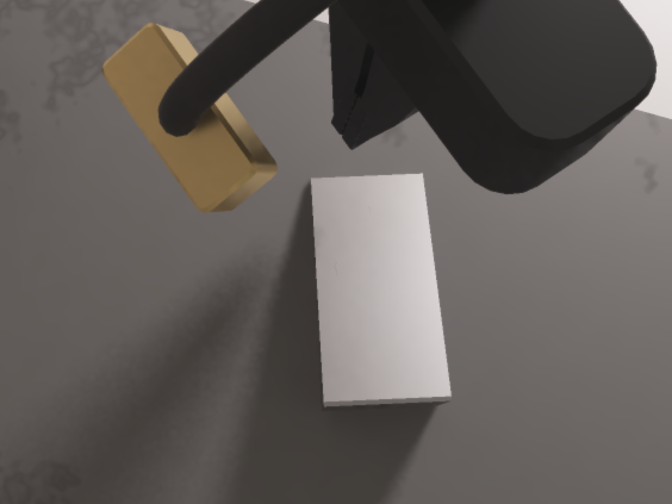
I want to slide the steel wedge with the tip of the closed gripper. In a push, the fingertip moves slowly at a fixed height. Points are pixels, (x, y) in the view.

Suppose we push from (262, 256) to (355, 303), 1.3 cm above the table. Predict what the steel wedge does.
It slides, and turns clockwise by about 15° (seen from above).
